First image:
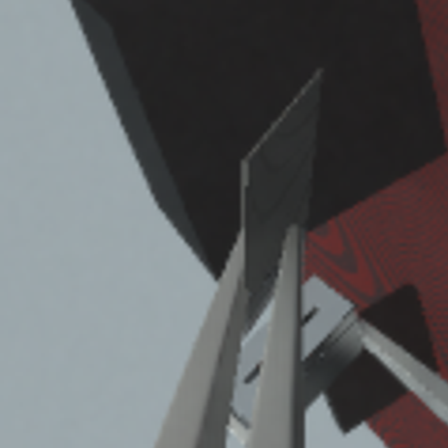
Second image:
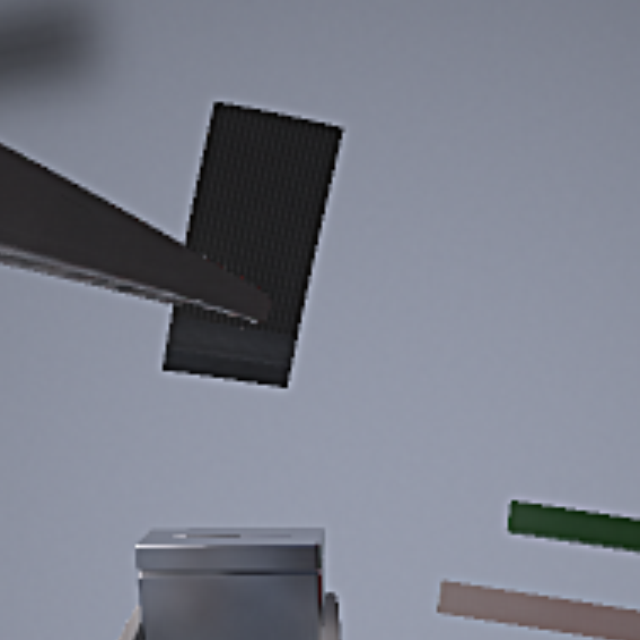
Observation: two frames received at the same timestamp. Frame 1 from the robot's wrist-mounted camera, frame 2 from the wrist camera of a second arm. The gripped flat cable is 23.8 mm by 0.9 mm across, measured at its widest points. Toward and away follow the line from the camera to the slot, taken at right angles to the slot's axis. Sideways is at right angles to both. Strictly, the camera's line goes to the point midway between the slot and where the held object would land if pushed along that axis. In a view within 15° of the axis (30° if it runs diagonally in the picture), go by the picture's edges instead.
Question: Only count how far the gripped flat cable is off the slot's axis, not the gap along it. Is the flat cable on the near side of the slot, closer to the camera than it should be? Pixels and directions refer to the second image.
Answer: Yes
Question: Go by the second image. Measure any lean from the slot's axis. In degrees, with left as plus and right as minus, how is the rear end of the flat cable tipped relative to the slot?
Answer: -12°
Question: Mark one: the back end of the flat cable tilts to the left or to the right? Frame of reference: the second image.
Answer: right
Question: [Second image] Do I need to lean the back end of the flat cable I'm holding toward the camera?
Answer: No.
